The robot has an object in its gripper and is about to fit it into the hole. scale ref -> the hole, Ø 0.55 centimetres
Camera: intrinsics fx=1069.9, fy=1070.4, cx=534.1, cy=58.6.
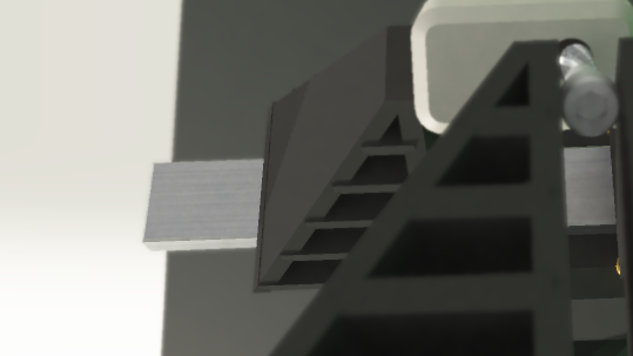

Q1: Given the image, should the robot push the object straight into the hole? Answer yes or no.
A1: Yes. It's lined up and straight, so guide it straight in.
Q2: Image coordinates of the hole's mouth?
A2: (571, 59)
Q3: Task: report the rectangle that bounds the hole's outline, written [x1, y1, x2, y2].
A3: [549, 38, 593, 81]
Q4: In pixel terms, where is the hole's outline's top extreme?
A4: (571, 38)
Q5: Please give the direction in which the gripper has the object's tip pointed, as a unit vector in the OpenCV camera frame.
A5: [-0.02, -0.19, 0.98]
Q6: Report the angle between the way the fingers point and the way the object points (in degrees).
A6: 48
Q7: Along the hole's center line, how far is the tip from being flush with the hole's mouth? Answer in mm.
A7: Can't tell exactly when looking along the axis: probably 0 to 12 mm. A side view would help.
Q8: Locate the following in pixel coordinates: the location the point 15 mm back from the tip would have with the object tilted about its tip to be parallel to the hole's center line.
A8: (584, 85)
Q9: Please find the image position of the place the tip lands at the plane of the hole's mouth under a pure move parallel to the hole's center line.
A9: (575, 58)
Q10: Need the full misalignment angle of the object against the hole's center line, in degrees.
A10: 0
